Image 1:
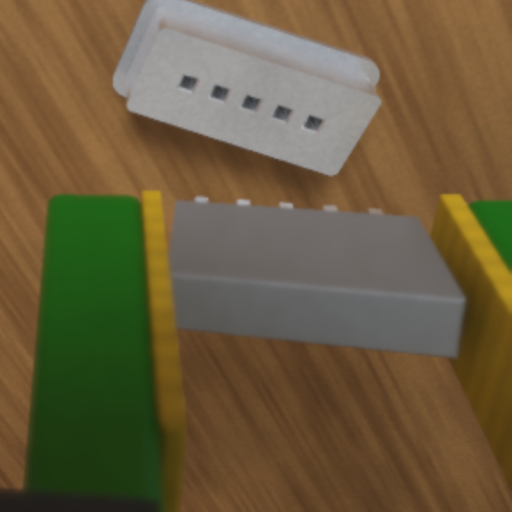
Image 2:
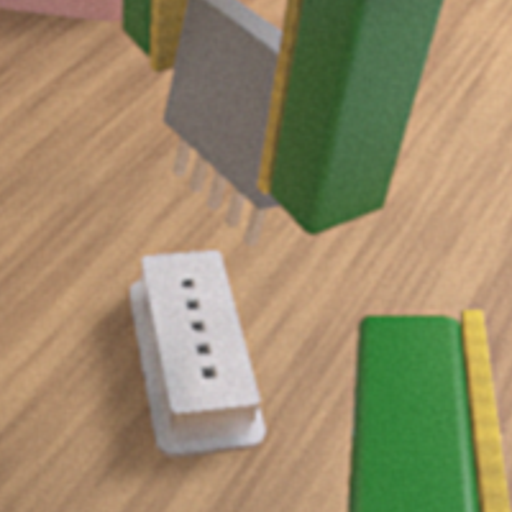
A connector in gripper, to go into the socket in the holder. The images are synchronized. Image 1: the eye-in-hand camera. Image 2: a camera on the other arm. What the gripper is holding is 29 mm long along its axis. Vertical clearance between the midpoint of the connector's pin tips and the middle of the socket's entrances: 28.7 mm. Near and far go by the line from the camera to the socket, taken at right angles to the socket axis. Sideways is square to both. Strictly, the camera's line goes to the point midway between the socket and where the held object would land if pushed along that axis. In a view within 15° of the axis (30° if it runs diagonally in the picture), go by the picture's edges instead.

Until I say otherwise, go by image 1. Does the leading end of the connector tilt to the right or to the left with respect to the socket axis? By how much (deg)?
2° right
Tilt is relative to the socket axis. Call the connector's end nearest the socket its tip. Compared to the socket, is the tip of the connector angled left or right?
Right.
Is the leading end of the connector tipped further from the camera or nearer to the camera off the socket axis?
further
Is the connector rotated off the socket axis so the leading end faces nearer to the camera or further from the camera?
further
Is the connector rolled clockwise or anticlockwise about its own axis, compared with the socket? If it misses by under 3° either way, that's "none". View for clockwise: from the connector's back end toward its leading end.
anticlockwise
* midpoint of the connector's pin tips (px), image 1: (285, 208)
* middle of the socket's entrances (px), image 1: (251, 104)
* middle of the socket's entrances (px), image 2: (197, 325)
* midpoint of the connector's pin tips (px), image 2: (212, 206)
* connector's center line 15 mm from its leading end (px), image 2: (235, 119)
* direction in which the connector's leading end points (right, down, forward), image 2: [-0.23, 0.82, 0.53]
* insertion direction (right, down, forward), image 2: [-0.10, 0.69, 0.72]
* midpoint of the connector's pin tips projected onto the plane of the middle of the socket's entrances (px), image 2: (197, 325)
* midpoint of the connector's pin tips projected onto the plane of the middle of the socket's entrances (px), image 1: (251, 104)
